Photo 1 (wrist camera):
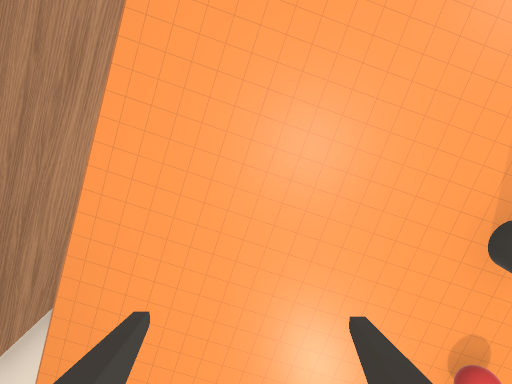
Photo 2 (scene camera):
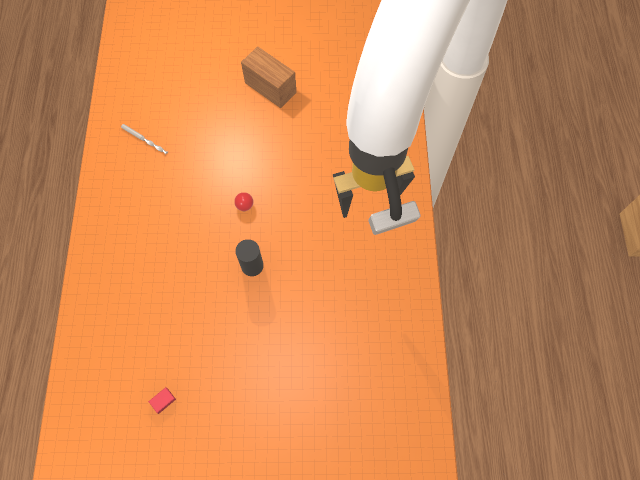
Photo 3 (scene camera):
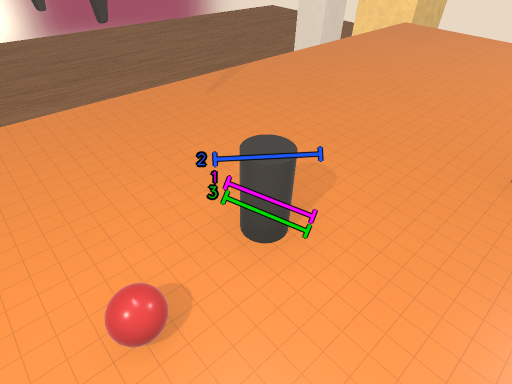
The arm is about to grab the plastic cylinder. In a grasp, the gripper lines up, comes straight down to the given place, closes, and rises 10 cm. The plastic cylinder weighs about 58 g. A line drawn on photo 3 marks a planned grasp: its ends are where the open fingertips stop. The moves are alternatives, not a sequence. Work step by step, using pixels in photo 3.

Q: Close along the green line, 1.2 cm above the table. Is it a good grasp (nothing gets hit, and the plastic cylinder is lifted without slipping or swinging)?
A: Open fingertips: (225, 197) and (307, 231)
Way in: clear.
The fingers overlap it by 5.4 cm from their tips.
Width at the pads: 3.4 cm
Once gripped, the pads press on it head-on.
Weight: about 58 g
Center of mass: (266, 190), 0.1 cm horizontally from the middle of where it's gripped
The pads can hold that.
Answer: Yes.

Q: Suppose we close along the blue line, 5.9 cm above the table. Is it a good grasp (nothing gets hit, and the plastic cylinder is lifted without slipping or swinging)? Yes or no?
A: Open fingertips: (215, 159) and (320, 153)
Way in: clear.
The fingers overlap it by 0.7 cm from their tips.
Width at the pads: 3.4 cm
Once gripped, the pads press on it head-on.
Weight: about 58 g
Center of mass: (266, 190), 0.2 cm horizontally from the middle of where it's gripped
The pads can hold that.
Answer: Yes
